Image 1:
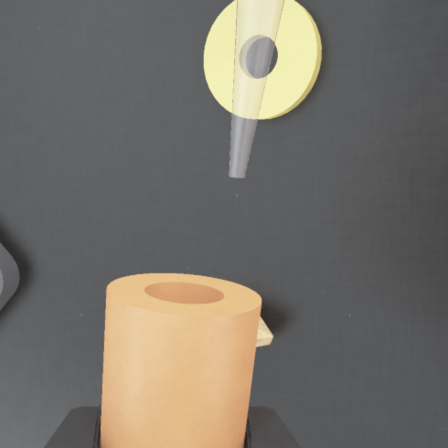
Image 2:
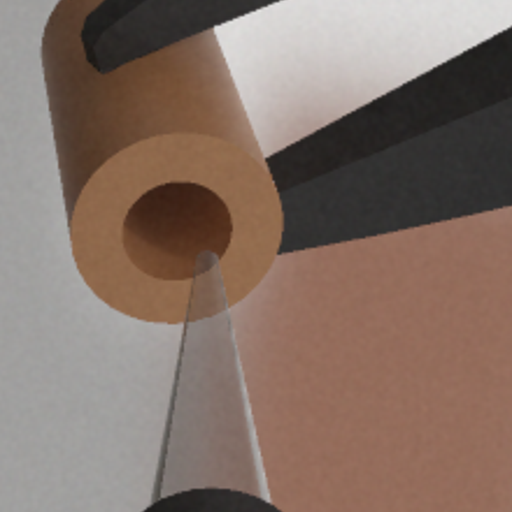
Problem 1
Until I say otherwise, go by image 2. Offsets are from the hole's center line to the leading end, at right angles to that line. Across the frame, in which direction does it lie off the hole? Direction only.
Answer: right
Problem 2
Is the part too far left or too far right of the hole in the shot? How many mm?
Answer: Right, 2.4 mm
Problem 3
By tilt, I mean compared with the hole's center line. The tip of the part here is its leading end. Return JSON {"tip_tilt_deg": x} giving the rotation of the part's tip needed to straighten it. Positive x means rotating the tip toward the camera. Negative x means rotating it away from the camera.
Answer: {"tip_tilt_deg": 3}
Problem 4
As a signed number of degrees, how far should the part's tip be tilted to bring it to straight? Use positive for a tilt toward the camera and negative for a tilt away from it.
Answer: +3°
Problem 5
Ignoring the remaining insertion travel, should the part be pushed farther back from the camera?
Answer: Yes.
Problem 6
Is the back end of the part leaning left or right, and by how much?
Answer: Left, 7°
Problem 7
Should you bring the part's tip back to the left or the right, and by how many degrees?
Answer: The left, 7°
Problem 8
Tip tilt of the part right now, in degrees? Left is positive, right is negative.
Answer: -7°
